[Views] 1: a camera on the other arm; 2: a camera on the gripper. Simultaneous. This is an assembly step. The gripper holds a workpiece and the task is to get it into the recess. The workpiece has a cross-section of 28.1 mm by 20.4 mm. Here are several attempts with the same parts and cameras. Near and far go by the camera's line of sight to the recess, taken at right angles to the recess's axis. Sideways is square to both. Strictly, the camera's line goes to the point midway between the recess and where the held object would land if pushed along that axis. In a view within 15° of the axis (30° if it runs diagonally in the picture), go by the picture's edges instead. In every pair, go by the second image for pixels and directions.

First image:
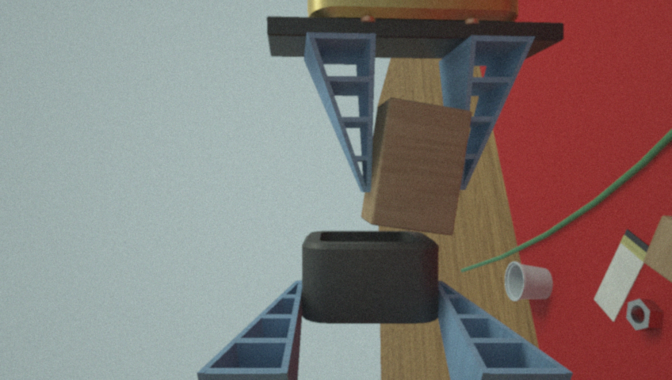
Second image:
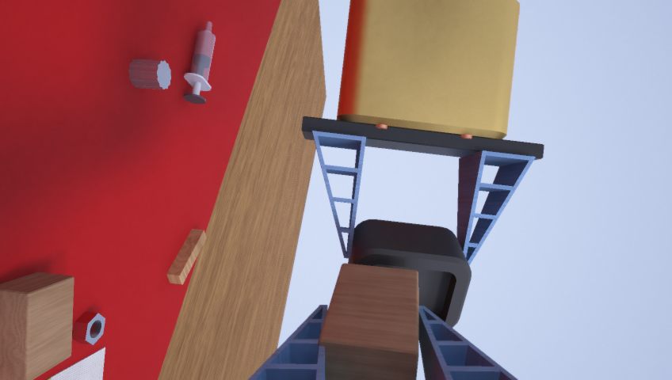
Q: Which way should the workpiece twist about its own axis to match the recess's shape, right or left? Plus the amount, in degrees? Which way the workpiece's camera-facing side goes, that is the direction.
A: 6° right
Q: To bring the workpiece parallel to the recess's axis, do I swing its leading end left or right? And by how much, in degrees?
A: 8° left
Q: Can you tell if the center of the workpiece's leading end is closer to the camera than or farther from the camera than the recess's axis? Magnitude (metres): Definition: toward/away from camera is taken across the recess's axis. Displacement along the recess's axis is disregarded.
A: 0.0081 m closer
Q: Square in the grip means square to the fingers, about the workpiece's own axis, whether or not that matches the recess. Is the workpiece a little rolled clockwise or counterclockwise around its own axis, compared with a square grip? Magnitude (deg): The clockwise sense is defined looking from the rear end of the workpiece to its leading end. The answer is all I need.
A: 0°
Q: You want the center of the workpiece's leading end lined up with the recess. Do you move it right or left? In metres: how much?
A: 0.0106 m right
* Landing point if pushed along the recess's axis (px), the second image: (377, 282)

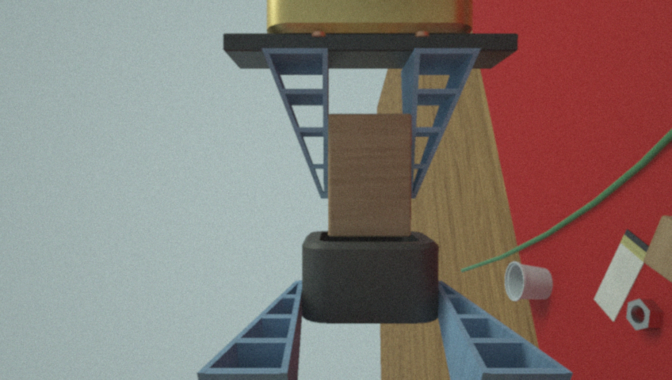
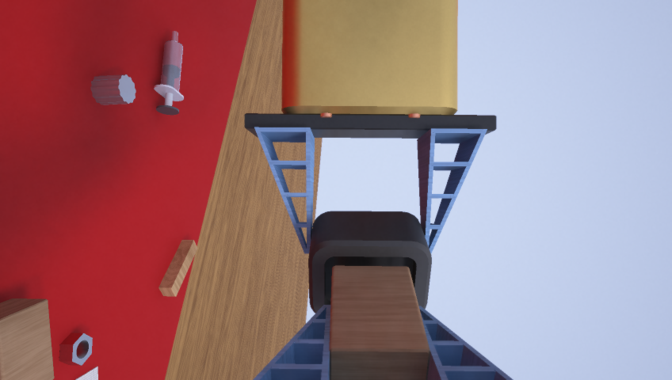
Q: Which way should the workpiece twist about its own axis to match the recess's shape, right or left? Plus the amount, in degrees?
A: 0°
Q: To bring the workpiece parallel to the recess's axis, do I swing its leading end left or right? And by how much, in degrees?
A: 0°
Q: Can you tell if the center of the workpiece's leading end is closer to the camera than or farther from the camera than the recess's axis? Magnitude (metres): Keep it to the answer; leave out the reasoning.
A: 0.0000 m
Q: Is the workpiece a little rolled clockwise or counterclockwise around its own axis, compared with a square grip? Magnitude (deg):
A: 0°
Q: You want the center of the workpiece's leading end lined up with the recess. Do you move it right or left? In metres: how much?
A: 0.0000 m
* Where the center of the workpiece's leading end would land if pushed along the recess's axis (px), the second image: (369, 286)

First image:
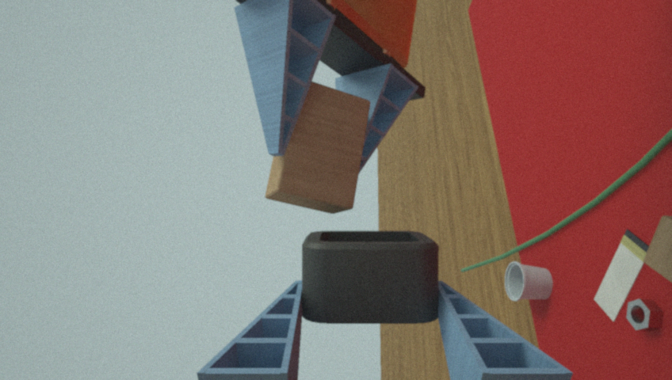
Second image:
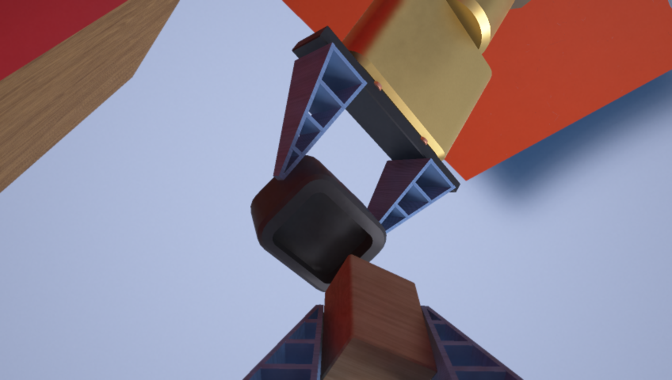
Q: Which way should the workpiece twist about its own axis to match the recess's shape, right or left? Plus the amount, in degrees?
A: 20° right
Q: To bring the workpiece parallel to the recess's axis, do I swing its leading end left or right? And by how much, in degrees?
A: 16° left
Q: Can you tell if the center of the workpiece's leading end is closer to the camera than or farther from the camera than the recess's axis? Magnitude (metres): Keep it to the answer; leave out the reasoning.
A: 0.0209 m farther
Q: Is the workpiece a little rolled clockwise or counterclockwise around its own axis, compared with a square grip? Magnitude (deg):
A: 27° clockwise
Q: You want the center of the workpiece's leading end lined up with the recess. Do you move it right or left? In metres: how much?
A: 0.0054 m left
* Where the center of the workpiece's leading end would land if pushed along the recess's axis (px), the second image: (359, 271)

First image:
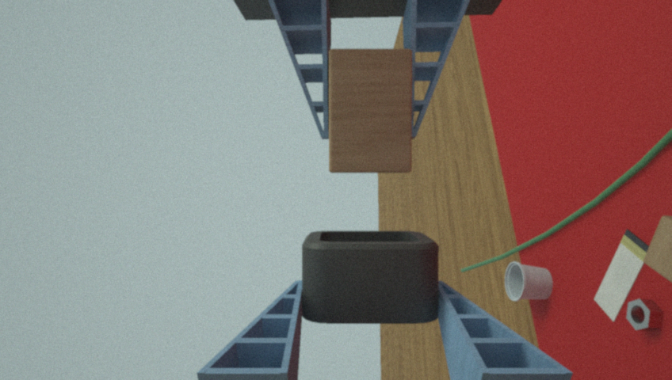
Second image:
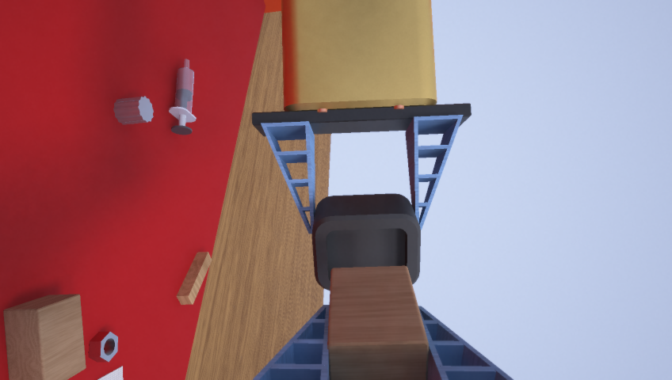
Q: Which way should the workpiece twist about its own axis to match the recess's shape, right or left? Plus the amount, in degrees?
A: 0°
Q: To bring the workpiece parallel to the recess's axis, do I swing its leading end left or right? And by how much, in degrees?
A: 0°
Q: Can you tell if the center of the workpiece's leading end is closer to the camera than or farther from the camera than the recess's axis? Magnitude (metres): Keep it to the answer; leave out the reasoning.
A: 0.0011 m farther
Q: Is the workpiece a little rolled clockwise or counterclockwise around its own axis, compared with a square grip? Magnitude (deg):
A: 3° counterclockwise
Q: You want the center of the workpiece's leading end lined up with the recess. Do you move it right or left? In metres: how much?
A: 0.0003 m right
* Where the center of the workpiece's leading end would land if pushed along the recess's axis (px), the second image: (366, 259)

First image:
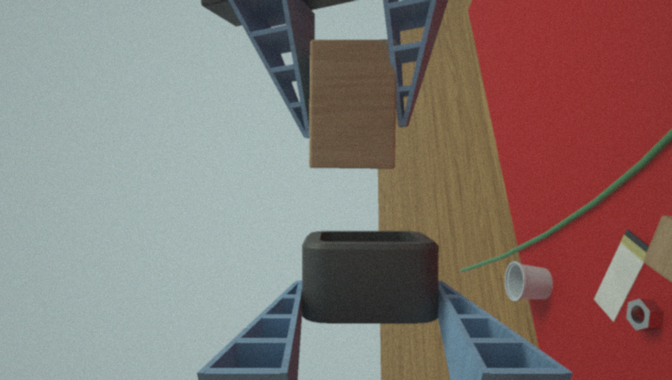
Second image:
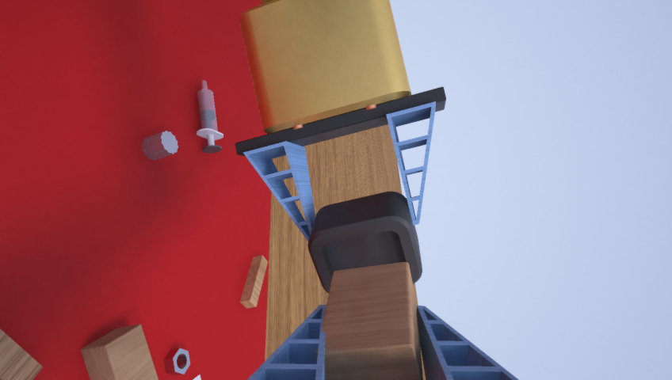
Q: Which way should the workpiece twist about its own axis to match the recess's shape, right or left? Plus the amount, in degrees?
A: 3° left
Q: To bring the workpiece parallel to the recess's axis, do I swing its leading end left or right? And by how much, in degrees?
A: 1° left
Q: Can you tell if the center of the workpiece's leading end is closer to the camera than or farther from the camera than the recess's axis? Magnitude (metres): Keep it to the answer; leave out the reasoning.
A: 0.0055 m closer
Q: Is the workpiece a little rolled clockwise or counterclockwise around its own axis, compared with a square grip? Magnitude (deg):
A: 14° counterclockwise
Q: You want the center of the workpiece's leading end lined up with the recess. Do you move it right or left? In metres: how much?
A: 0.0043 m left
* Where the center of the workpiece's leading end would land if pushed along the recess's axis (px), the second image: (376, 252)
